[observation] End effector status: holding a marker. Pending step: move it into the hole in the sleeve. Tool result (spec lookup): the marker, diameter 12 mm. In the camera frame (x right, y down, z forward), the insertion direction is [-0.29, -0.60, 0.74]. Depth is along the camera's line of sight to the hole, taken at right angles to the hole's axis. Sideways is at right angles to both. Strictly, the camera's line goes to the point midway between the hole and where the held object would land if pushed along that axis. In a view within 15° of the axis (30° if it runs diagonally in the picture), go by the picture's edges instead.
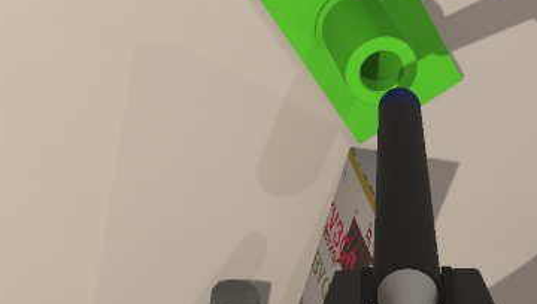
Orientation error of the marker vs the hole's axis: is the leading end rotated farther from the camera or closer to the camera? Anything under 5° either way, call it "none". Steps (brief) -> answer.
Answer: Leading end at [399, 106]
50 mm back along its center line: [402, 170]
If it were straight, that would be at [459, 207]
The difference has a component of 52.4 px closer to the camera
At about 3.25 px/mm, that's 52.4 / 3.25 = 16.1 mm
Its back end leans asin(16.1 / 50) = 19° that way, so its leading end points farther from the camera
So: Farther
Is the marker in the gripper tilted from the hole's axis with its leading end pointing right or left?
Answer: Right
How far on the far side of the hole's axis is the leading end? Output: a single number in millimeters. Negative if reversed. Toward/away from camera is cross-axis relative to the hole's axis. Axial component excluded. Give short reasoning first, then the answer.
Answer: Leading end at [399, 106], hole at [382, 72]
Gap along the axis ≈ 18.6 mm
Pushed straight in, it lands at [381, 77]
Its miss has a component of 3.9 px farther from the camera
Scale that way ≈ 2.88 px/mm
Offset = 3.9 / 2.88 = 1.4 mm
So: 1.4
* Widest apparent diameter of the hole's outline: 45 px
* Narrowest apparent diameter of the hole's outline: 38 px
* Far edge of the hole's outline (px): [391, 88]
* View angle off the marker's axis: 17°
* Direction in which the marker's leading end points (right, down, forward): [-0.01, -0.44, 0.90]
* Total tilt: 21°
